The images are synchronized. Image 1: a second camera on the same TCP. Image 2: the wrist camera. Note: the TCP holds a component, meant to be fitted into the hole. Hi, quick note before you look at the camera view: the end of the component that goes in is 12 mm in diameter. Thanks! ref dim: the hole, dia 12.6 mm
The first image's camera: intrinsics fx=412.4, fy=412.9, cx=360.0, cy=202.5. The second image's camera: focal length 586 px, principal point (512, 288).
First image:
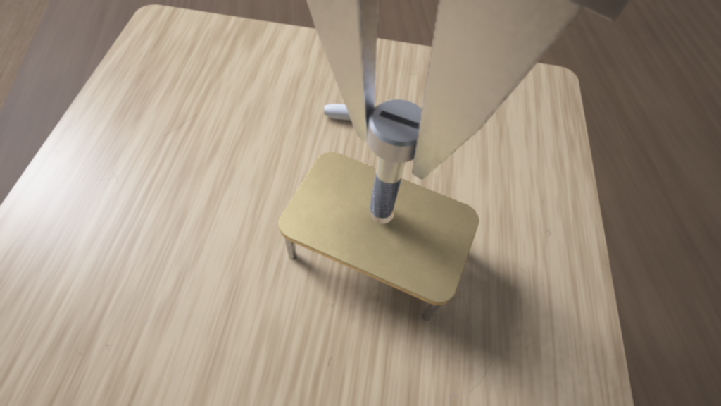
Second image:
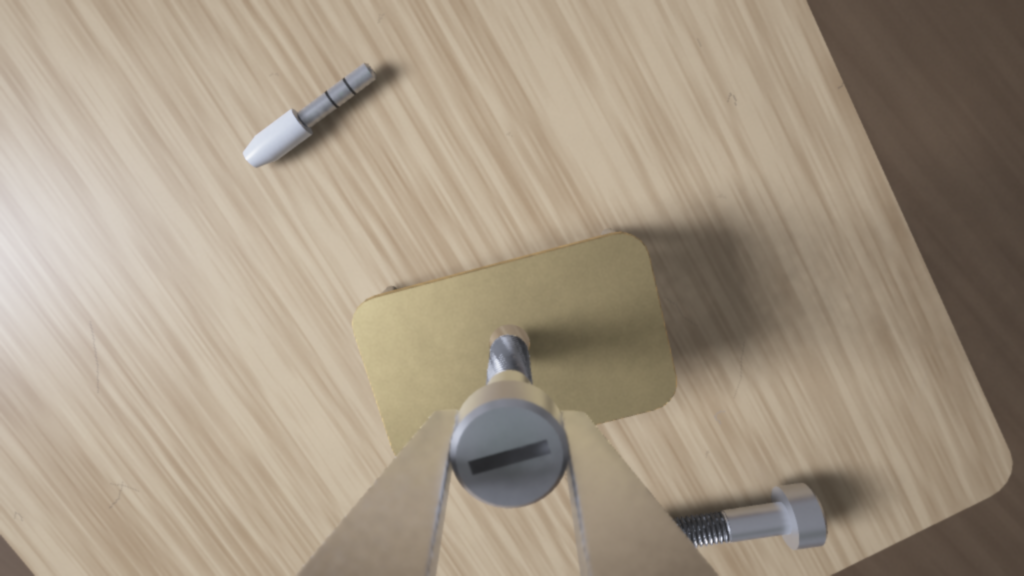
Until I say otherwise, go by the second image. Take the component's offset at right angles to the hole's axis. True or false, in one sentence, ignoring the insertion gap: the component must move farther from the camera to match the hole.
False, it must not move farther from the camera.
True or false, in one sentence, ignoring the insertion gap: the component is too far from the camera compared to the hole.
True, it is too far from the camera.
